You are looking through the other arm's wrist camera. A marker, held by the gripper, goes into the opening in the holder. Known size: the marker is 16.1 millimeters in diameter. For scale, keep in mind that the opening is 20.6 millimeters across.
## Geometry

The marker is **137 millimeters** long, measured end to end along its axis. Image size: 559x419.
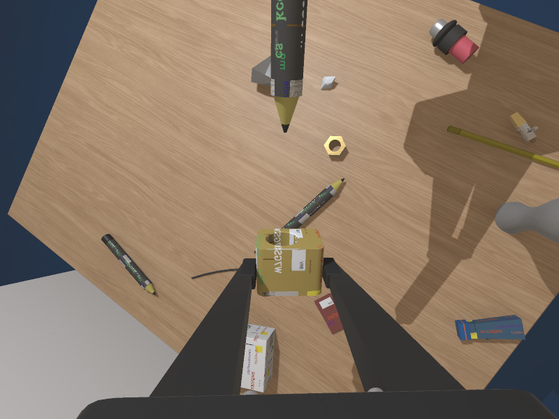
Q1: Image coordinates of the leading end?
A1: (285,132)
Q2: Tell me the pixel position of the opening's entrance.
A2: (282,238)
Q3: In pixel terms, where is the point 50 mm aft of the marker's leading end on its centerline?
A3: (288,23)
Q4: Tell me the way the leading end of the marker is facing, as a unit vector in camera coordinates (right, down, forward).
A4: [-0.02, 0.85, 0.52]
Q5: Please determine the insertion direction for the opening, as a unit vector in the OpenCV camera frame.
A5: [0.00, 0.94, 0.34]
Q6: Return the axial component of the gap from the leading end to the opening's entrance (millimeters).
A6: 66.1 mm
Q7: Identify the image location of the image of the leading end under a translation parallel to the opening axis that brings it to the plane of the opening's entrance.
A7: (284,241)
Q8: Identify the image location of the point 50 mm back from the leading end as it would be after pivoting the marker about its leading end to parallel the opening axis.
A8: (286,26)
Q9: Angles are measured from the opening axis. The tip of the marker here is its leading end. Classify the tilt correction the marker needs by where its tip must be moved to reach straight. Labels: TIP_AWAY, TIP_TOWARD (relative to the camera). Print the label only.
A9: TIP_TOWARD
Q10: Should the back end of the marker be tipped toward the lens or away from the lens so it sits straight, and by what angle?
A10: Away from the lens, 11°
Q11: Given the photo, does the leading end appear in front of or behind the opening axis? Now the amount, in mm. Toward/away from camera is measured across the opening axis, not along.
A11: in front, 5.3 mm
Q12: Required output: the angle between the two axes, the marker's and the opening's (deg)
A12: 11°
